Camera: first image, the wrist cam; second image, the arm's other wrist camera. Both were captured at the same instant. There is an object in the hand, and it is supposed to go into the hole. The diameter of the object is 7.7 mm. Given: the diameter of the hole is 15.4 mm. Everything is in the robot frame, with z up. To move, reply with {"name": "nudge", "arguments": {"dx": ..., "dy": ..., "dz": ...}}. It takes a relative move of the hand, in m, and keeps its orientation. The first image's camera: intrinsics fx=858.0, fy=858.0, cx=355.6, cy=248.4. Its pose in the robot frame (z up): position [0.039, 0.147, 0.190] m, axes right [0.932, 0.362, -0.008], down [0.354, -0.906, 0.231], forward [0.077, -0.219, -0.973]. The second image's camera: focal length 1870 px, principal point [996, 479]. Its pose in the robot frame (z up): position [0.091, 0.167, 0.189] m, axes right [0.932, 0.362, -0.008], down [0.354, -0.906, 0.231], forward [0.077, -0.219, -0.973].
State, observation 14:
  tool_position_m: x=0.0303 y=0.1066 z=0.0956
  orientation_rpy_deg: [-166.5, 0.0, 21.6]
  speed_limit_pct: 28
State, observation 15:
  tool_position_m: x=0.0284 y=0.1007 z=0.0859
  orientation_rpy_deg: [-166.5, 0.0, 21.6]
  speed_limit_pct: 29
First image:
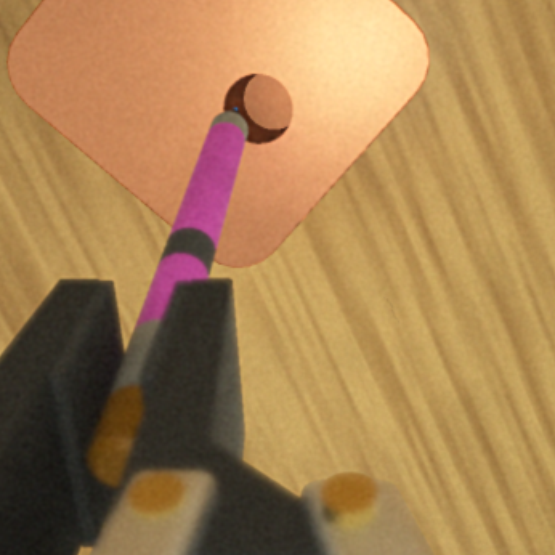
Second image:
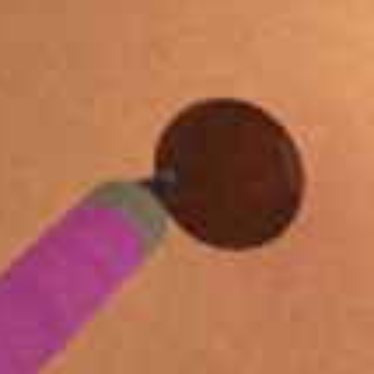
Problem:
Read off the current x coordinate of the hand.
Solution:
0.0284
